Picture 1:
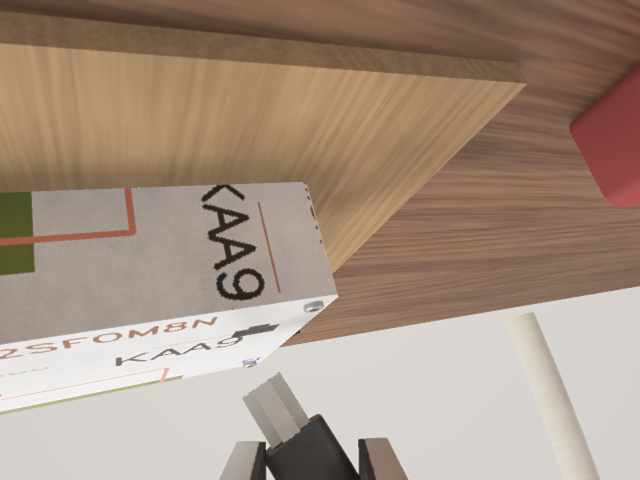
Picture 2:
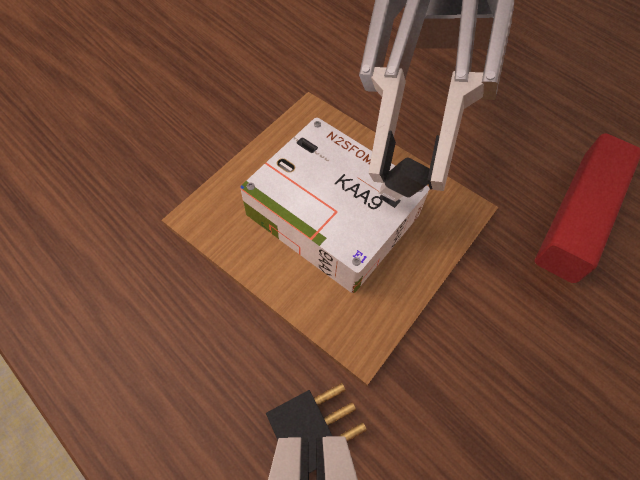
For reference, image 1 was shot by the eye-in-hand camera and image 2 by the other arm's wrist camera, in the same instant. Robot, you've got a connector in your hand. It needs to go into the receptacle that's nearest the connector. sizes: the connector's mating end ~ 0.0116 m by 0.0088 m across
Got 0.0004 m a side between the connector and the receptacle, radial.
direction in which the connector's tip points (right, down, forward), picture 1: [-0.55, -0.82, 0.16]
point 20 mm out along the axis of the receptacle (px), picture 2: (395, 180)
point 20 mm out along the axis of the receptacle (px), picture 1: (271, 408)

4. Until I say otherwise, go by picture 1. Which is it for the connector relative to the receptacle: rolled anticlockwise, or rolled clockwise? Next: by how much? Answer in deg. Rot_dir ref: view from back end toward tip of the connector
19.8 degrees anticlockwise

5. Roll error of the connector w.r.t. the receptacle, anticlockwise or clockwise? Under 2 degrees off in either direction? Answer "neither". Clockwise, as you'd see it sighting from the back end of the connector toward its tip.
anticlockwise
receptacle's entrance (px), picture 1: (255, 331)
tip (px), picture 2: (388, 193)
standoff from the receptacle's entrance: 13.2 mm
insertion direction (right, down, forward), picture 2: [-0.02, 0.48, 0.88]
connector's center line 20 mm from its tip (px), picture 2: (403, 181)
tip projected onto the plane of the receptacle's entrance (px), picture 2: (385, 204)
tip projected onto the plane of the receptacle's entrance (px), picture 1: (251, 336)
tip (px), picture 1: (261, 384)
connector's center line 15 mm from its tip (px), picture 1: (291, 434)
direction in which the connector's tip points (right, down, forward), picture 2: [-0.29, 0.24, 0.93]

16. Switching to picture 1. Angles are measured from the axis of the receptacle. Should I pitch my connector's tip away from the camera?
Yes.

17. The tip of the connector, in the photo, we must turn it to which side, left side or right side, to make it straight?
right

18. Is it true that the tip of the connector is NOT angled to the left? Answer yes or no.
no

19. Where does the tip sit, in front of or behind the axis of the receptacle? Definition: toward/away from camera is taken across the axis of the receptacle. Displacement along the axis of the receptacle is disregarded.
behind

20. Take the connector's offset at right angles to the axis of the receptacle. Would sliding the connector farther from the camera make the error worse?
Yes
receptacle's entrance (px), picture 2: (389, 199)

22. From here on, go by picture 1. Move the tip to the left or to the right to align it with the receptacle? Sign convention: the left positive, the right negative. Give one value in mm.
-1.3
